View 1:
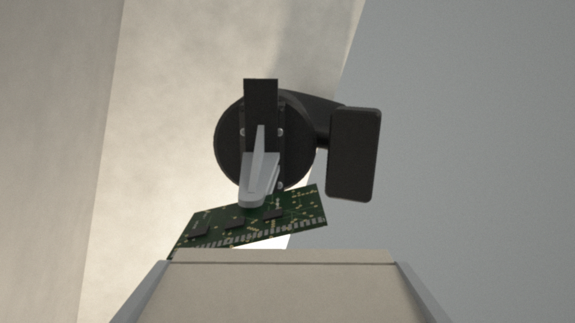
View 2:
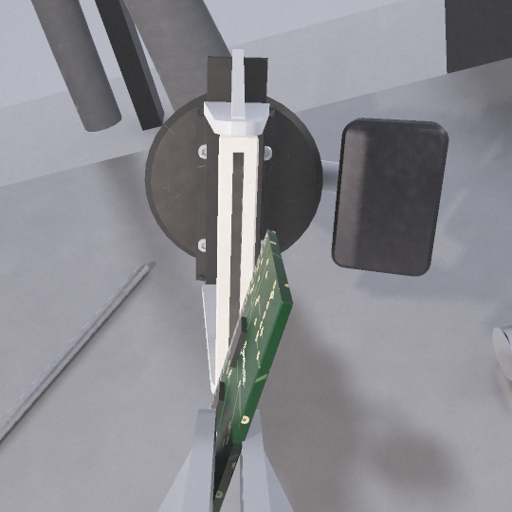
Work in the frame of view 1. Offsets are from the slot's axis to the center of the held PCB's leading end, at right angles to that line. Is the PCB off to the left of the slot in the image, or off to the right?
It's off to the left.

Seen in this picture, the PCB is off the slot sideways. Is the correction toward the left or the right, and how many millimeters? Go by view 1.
Toward the right, 12.0 mm

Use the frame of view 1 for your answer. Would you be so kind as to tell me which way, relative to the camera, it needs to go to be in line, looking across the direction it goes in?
Toward the camera

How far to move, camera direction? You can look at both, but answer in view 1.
1.8 mm toward the camera.

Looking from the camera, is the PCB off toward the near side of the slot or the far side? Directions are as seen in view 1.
Far side
